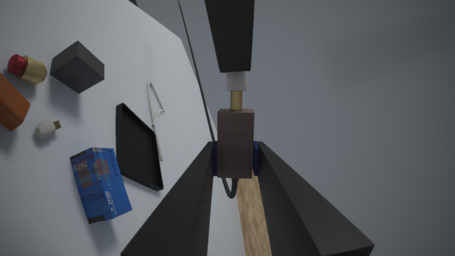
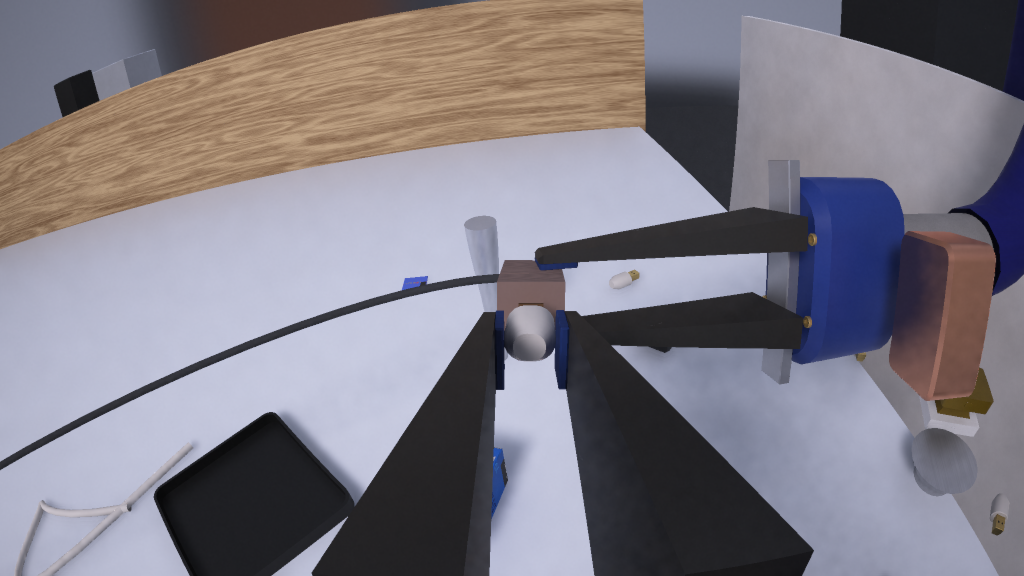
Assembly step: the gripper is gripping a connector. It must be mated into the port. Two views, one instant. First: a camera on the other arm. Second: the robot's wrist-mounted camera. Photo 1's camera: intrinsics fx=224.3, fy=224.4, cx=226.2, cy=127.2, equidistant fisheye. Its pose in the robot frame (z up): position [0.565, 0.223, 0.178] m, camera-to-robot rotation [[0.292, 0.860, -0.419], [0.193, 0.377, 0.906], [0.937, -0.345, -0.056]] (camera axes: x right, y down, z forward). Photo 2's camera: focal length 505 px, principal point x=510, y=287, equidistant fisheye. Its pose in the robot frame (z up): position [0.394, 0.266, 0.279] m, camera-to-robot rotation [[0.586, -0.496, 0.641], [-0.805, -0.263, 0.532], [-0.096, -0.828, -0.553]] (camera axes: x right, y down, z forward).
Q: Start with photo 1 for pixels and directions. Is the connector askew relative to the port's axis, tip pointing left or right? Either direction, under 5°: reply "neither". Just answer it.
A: neither
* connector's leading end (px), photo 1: x=236, y=110
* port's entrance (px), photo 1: x=236, y=110
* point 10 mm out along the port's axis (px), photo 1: x=236, y=94
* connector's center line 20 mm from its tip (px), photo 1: x=236, y=77
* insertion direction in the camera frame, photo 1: [-0.01, 0.98, 0.18]
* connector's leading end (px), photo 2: x=530, y=314
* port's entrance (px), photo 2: x=530, y=313
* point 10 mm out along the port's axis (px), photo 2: x=530, y=322
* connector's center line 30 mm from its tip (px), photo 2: x=529, y=344
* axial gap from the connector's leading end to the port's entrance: 0.02 cm
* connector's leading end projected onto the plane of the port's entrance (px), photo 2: x=530, y=313
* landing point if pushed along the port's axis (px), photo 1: x=236, y=110

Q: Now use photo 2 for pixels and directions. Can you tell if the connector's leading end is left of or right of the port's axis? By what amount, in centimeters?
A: 0.00 cm
